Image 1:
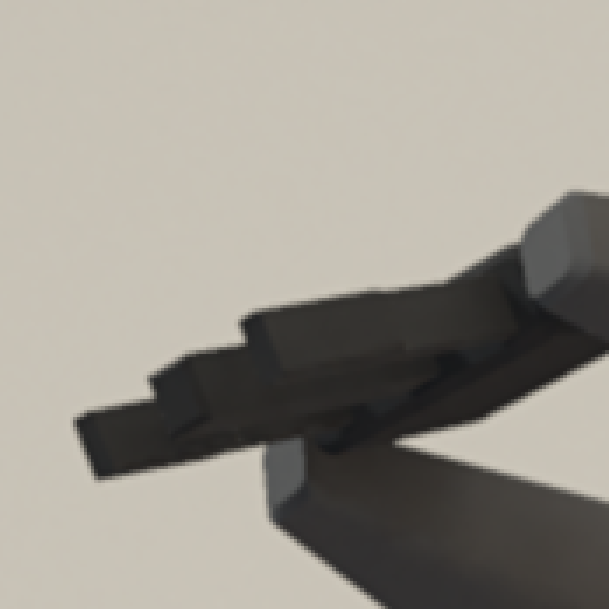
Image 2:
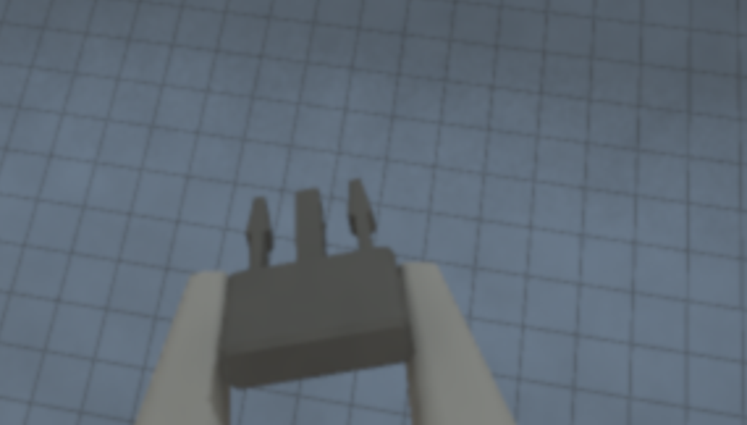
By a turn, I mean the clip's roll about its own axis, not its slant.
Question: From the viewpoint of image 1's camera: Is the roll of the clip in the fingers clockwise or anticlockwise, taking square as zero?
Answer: clockwise
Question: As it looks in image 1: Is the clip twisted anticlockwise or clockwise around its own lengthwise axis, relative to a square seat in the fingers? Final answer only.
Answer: clockwise
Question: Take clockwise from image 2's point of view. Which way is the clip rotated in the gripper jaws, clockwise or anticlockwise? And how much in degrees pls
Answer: 9° anticlockwise
